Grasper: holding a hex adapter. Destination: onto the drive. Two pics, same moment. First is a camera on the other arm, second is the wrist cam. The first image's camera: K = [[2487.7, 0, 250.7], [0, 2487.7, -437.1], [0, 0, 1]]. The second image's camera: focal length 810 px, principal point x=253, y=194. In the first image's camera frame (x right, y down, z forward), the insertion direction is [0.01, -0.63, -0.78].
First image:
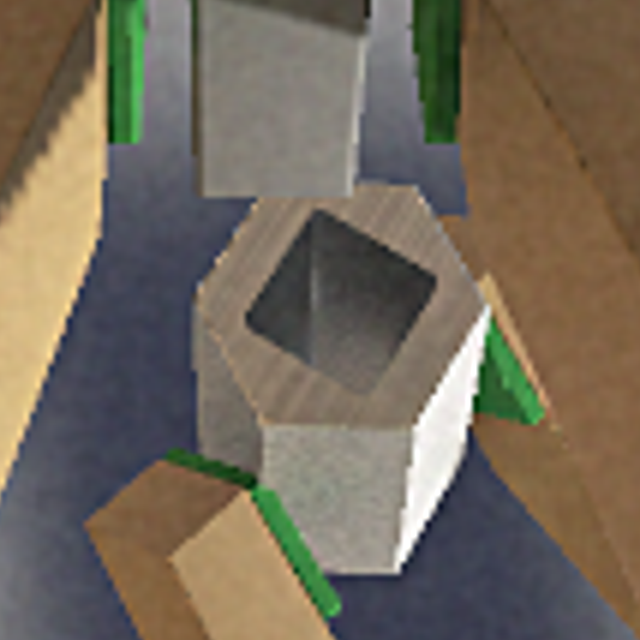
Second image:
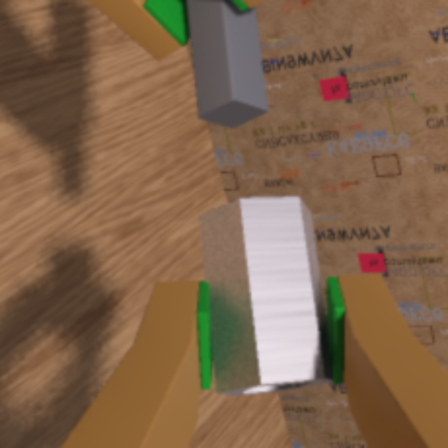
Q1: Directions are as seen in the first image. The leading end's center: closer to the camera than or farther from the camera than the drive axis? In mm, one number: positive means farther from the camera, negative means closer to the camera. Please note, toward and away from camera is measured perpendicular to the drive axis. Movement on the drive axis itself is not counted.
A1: -3
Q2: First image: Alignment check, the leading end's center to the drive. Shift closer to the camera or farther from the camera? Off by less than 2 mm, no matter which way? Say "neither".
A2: farther
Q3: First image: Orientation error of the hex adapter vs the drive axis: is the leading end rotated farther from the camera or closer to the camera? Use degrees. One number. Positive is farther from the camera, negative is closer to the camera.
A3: 0
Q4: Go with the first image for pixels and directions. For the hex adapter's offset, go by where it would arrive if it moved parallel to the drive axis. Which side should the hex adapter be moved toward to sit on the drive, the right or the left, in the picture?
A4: left
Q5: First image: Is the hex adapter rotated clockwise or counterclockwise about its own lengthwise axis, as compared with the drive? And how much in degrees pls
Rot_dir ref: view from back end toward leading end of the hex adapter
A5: counterclockwise, 33°
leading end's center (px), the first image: x=341, y=301
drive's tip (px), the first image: x=272, y=124
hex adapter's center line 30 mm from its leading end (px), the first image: x=332, y=424
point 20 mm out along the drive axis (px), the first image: x=269, y=229
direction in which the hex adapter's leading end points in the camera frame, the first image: [0.00, -0.63, -0.78]
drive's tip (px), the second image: x=233, y=114
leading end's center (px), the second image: x=255, y=212
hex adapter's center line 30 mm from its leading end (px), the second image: x=272, y=346
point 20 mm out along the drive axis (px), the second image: x=242, y=192
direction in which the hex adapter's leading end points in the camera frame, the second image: [-0.12, -0.94, 0.31]
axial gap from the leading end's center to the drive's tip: 27 mm
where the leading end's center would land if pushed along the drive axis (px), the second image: x=242, y=102
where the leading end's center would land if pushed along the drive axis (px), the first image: x=354, y=164
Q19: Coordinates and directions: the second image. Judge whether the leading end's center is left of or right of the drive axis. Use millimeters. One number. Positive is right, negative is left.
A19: 3
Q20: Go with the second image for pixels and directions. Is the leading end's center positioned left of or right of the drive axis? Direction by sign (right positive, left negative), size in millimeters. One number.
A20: 3
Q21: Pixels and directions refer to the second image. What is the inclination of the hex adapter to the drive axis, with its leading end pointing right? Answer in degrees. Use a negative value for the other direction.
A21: 0
